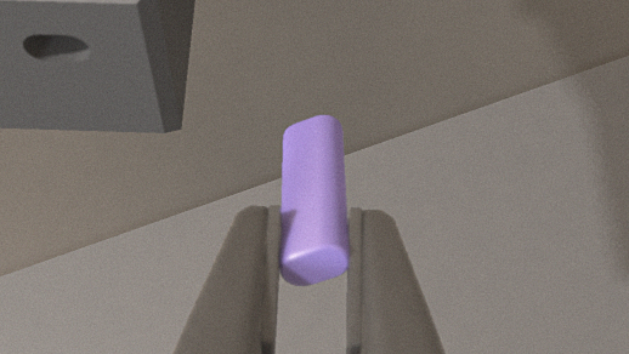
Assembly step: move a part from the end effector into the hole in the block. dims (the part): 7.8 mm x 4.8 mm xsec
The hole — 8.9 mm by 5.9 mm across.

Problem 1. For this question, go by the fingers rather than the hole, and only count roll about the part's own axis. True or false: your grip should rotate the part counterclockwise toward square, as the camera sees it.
False

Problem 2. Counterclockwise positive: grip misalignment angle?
+24°

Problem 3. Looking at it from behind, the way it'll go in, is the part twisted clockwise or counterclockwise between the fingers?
counterclockwise

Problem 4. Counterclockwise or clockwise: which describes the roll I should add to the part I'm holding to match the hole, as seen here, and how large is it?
Clockwise, 24°.

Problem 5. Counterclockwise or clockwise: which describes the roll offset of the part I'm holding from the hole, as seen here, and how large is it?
Counterclockwise, 24°.

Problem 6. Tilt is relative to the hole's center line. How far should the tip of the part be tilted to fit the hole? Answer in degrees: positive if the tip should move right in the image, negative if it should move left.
-2°

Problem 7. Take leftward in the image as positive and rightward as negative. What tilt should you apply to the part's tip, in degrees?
2°

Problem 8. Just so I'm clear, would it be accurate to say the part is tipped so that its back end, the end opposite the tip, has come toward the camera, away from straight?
Yes

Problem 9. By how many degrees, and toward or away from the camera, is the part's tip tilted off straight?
24 degrees, away from the camera.

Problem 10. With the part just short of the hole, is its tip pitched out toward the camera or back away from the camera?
Back away from the camera

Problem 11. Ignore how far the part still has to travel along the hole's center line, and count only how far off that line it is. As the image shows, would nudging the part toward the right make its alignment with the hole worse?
Yes
